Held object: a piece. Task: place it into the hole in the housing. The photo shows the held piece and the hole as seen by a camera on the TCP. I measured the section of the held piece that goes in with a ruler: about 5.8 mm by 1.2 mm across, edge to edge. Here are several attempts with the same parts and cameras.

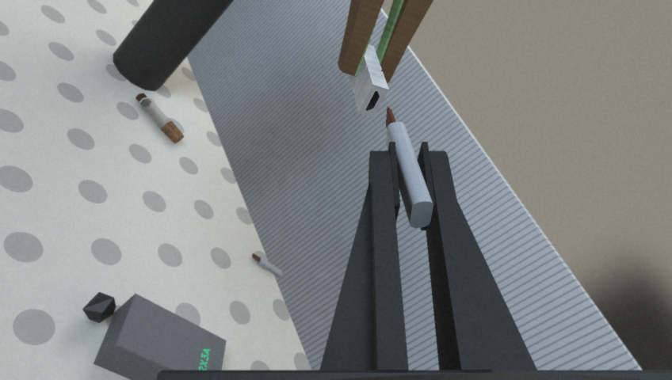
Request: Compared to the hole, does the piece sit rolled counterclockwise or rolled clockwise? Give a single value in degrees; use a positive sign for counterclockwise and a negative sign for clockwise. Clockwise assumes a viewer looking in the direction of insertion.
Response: 23
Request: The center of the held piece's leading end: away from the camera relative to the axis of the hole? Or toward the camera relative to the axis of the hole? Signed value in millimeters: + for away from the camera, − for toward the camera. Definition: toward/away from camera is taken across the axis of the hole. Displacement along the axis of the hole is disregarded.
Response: -3
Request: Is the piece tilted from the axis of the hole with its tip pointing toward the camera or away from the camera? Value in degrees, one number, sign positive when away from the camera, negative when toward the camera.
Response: 0
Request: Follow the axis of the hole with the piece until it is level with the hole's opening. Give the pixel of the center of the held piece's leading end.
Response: [380, 90]

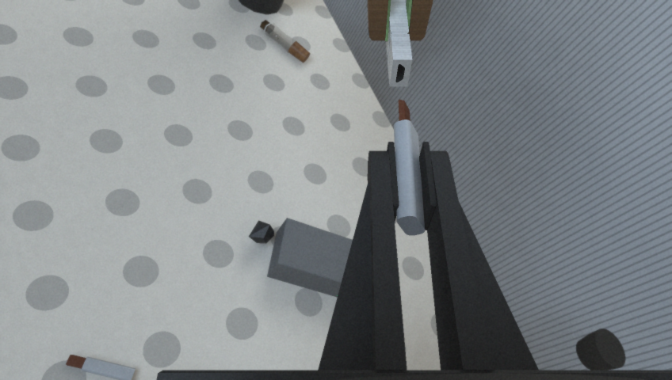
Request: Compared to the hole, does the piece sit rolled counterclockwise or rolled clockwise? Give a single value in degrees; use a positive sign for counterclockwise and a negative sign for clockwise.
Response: 28
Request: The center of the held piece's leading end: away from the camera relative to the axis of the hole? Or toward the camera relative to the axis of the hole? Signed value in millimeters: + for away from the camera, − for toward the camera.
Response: -1
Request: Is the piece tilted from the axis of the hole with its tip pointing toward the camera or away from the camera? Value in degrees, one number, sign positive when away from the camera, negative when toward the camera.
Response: 5
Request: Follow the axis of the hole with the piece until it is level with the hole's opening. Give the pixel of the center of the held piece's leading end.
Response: [401, 69]

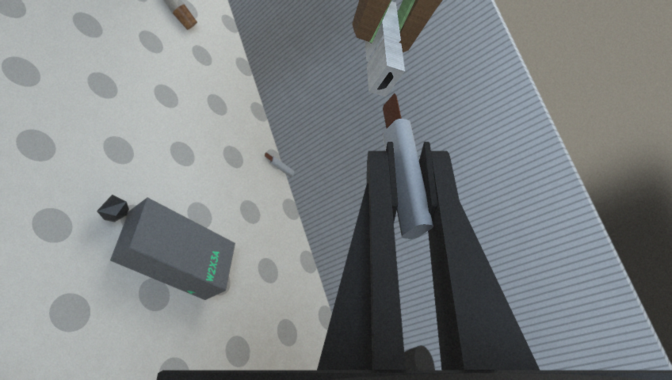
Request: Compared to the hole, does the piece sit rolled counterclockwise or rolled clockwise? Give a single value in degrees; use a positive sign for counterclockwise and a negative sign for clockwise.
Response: -4
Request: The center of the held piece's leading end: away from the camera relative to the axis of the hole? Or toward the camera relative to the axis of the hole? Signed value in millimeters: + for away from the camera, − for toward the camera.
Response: 1
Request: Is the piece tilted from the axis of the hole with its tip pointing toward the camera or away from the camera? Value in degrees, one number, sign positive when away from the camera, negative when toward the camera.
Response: -4
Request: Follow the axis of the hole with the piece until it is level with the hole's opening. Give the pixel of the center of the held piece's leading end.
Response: [389, 85]

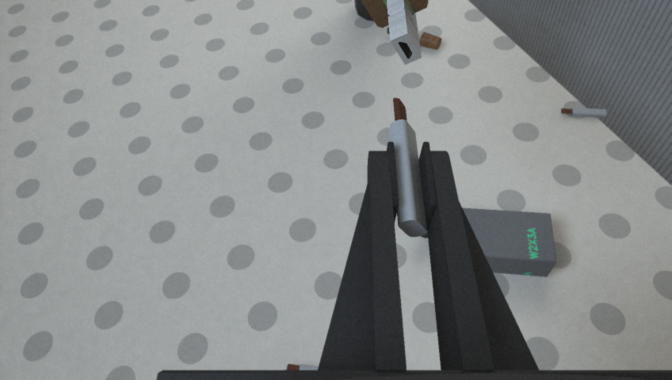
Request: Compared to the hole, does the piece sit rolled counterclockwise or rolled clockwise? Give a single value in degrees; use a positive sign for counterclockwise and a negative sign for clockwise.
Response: 1
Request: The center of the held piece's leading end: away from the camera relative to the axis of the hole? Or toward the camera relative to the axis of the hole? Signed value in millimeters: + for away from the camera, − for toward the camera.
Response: 0
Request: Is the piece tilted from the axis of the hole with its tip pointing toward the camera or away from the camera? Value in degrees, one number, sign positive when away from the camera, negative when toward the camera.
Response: 1
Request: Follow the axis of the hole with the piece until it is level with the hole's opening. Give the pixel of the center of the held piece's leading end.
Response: [395, 51]

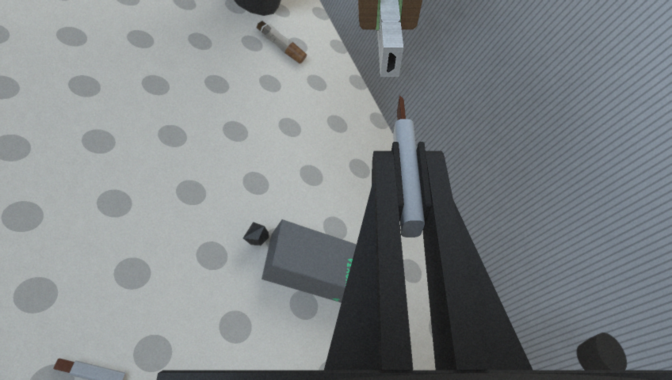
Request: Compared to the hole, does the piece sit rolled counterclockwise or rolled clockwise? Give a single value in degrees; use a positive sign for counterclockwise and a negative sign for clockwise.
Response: 0
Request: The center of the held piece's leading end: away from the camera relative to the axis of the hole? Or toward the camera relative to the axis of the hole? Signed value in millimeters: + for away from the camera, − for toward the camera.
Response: 3
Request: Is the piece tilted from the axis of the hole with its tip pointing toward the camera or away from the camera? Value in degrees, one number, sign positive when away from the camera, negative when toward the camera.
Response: 0
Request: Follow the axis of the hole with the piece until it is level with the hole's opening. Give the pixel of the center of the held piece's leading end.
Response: [397, 70]

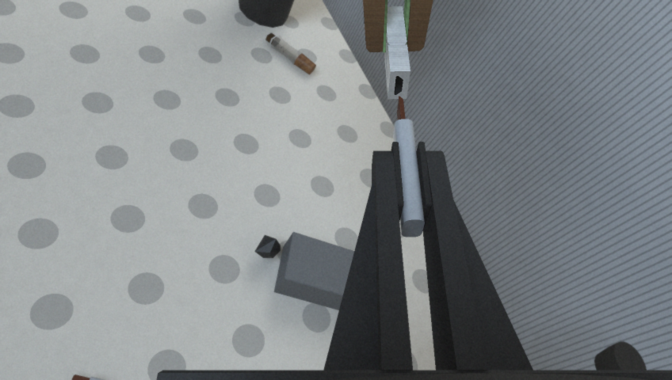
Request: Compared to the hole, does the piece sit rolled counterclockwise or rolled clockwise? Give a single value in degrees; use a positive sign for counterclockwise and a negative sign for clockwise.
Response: 0
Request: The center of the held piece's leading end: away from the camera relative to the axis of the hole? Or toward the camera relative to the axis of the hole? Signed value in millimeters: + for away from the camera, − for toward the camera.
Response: 0
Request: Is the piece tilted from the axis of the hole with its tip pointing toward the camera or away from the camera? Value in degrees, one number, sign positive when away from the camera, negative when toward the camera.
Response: 0
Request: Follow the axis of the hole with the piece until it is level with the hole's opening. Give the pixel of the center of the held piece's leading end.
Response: [398, 85]

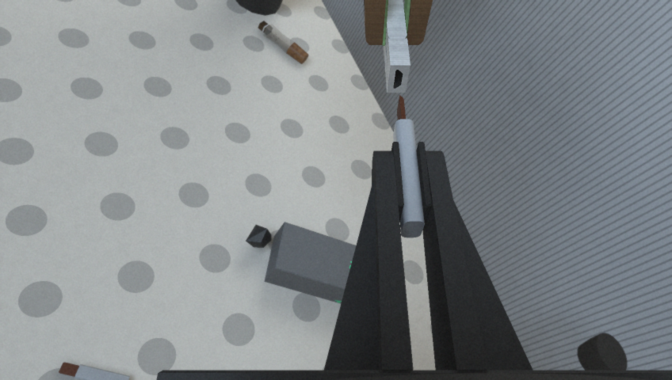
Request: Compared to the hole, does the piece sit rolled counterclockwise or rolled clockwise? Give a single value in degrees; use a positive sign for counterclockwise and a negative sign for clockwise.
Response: 0
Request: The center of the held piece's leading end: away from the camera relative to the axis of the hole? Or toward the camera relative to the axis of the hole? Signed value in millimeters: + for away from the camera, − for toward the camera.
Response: 0
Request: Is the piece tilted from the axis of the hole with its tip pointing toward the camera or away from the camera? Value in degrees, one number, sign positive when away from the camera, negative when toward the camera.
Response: 0
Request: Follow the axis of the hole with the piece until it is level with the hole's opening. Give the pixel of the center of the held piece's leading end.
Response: [398, 79]

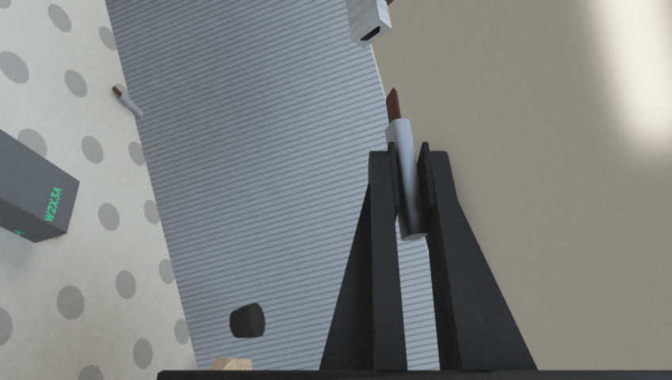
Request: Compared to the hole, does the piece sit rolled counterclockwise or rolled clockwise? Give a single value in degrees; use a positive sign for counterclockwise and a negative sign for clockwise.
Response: 34
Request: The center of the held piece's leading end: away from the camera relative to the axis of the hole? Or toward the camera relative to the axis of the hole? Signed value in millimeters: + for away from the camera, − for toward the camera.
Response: -1
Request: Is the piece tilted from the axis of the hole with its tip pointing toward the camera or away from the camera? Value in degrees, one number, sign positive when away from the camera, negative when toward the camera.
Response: -9
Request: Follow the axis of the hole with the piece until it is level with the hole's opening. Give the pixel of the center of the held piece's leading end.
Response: [379, 28]
